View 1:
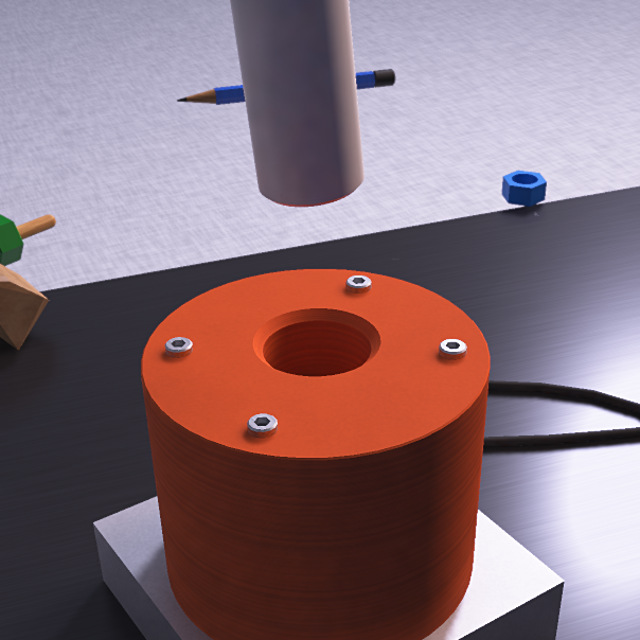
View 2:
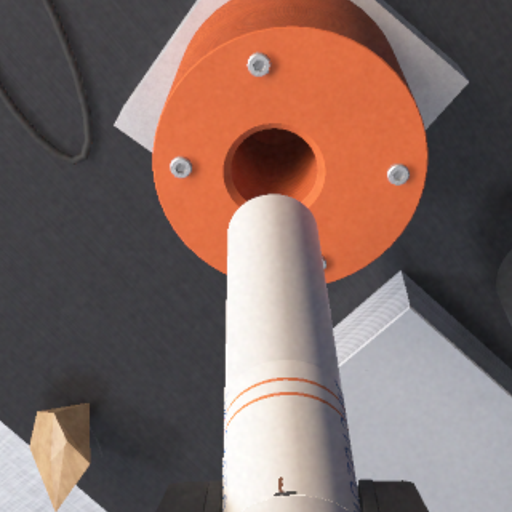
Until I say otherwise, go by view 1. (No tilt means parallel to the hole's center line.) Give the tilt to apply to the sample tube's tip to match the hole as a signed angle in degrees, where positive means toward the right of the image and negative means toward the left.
-5°
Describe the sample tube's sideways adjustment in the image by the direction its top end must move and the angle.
Right, 5°
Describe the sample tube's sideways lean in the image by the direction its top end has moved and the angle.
Left, 5°
